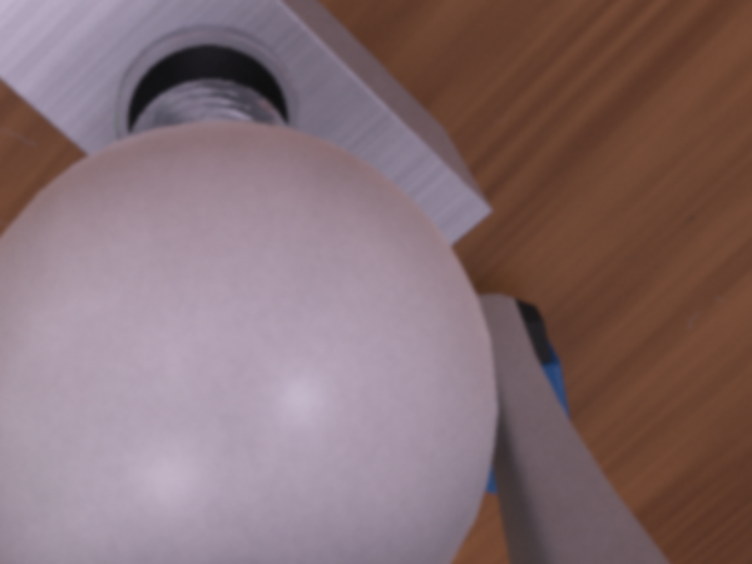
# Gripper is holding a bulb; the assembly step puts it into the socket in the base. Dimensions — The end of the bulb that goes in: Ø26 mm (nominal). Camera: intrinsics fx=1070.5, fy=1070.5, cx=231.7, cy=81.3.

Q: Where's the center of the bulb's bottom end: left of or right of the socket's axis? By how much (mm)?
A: 0 mm
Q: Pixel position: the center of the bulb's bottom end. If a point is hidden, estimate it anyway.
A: (209, 155)
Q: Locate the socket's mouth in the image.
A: (208, 121)
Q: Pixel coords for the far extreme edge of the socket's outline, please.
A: (211, 193)
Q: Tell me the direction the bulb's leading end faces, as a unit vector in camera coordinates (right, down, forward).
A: [-0.04, -0.34, 0.94]
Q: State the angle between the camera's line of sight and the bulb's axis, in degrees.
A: 24
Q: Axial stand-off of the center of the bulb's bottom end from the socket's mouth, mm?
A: 14 mm
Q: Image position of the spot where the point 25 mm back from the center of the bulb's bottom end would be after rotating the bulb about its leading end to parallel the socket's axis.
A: (213, 234)
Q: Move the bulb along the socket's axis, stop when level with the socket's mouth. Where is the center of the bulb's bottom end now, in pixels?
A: (208, 121)
